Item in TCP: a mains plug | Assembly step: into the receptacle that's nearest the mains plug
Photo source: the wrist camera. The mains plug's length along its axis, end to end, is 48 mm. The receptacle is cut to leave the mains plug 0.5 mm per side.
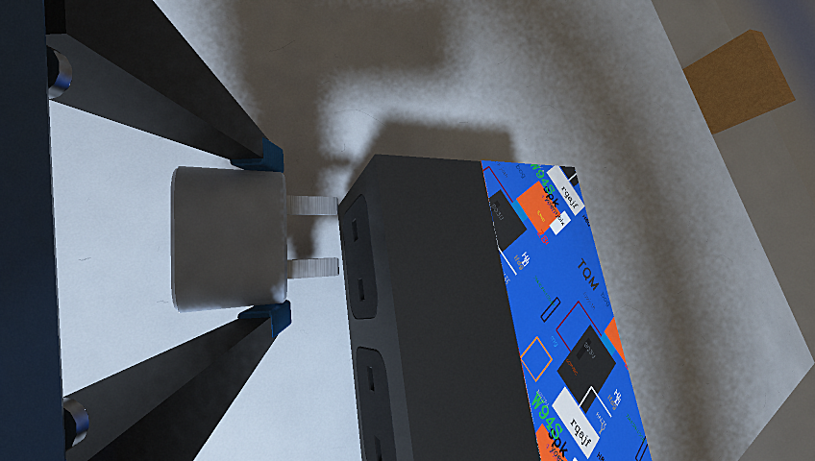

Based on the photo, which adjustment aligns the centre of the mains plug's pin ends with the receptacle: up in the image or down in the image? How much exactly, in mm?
down, 8.8 mm
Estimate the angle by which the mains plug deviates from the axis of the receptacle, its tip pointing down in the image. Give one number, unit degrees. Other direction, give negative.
+1
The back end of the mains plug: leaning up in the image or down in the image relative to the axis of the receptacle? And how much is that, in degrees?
up, 1°
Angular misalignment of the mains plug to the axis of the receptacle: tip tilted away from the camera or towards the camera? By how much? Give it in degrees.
0°
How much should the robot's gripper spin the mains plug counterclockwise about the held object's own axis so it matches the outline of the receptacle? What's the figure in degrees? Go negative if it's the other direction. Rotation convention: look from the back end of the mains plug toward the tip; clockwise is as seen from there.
+13
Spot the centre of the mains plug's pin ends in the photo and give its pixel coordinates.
(337, 236)
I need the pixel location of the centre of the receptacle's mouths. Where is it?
(357, 259)
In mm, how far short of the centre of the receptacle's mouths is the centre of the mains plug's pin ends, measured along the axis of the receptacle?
6.4 mm
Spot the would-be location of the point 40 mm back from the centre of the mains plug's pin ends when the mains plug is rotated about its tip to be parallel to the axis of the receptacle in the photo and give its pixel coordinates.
(210, 241)
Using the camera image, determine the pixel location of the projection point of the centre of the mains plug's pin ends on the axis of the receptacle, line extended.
(340, 260)
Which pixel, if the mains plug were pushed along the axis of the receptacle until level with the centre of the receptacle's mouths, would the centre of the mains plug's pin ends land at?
(354, 235)
